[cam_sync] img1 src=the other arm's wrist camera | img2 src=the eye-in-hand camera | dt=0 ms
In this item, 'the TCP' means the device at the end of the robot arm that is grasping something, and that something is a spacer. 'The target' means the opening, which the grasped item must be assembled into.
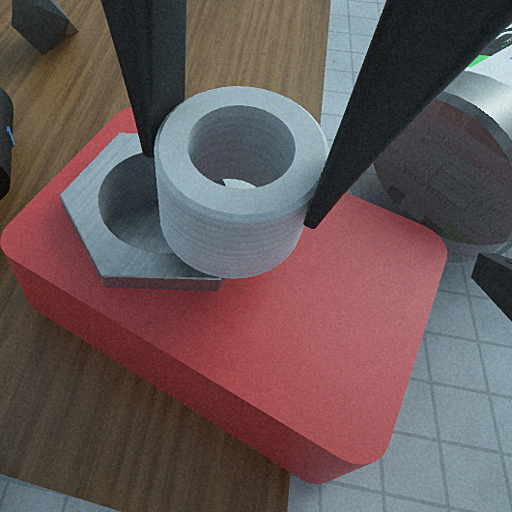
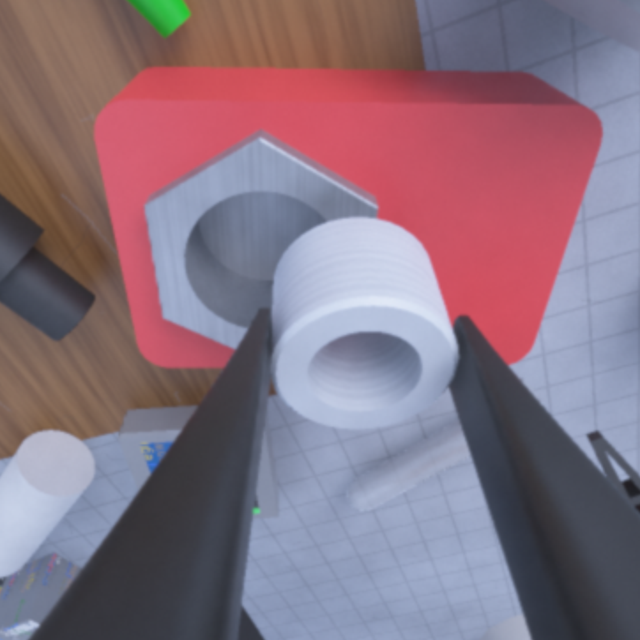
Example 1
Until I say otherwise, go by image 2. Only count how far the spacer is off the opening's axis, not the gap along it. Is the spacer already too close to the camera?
No
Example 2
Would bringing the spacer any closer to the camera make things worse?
No
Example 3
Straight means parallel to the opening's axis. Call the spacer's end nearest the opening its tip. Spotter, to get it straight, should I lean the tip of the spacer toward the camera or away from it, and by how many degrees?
Away from the camera, 6°
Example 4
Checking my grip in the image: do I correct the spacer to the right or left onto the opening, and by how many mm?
Left, 21.3 mm
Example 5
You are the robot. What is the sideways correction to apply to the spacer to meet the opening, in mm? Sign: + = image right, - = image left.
-21.3 mm
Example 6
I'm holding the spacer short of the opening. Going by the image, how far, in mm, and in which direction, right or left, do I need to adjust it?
21.3 mm, left
